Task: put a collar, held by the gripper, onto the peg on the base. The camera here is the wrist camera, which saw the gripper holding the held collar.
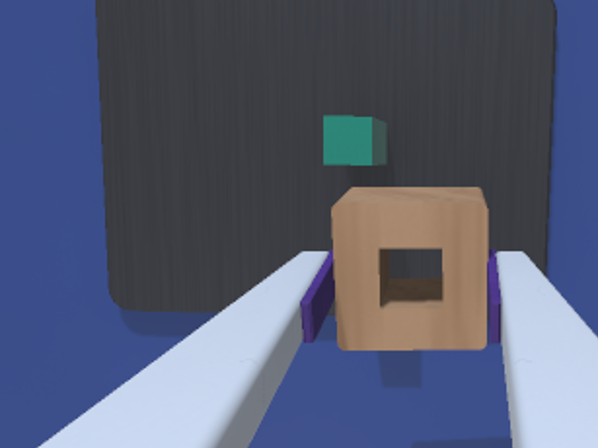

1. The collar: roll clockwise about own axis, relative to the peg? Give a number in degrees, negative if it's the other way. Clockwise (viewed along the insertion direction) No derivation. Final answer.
-1.4

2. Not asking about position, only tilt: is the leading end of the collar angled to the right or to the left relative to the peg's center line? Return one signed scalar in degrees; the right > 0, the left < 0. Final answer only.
-1.6

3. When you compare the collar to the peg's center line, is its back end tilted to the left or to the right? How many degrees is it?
1.6° right

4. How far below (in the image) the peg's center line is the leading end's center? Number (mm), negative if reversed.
21.9

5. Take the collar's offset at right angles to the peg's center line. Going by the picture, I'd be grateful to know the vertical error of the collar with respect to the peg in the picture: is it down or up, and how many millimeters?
Down, 21.9 mm

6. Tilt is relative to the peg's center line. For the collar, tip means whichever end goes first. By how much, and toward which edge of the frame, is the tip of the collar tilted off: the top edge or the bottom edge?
5.9° toward the top edge

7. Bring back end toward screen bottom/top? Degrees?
Toward screen top, 5.9°
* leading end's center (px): x=416, y=252
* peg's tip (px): x=347, y=140
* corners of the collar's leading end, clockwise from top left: x=347, y=186, x=482, y=186, x=481, y=313, x=353, y=314
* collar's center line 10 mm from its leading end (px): x=413, y=265
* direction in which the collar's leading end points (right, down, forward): [-0.03, -0.23, 0.97]
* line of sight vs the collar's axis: 14.2°

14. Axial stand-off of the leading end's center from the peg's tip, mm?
Hard to tell from nearly end-on: probably 0 to 6 mm. A look from the side would settle it.
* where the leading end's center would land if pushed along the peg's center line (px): x=417, y=249
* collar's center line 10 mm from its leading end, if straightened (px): x=412, y=259
